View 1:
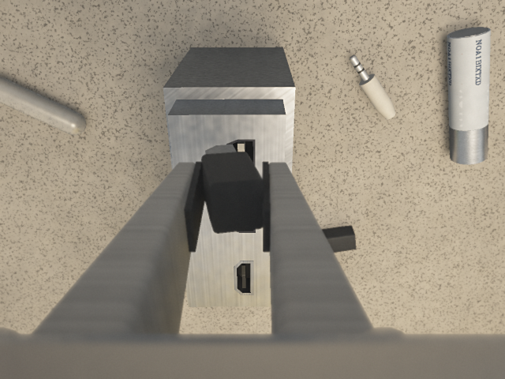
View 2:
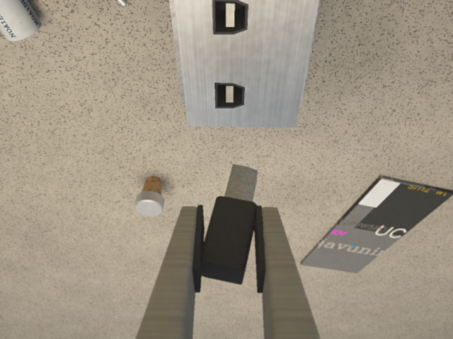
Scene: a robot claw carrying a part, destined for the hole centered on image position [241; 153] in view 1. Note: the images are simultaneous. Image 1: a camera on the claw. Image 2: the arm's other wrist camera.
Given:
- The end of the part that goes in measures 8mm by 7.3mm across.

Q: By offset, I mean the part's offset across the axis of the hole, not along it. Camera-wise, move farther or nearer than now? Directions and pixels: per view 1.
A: Farther
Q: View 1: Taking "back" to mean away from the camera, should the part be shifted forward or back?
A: back
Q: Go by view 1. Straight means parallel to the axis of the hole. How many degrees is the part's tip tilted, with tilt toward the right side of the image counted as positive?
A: -10.6°
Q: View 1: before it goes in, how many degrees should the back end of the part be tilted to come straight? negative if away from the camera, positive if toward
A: -7.4°
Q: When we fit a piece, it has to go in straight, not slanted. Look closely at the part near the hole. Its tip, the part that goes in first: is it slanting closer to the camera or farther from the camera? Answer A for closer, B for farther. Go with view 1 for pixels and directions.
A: B
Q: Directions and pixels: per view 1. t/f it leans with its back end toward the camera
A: true
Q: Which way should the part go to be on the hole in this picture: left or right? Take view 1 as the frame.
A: right
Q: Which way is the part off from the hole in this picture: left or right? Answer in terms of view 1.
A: left
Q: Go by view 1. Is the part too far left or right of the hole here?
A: left
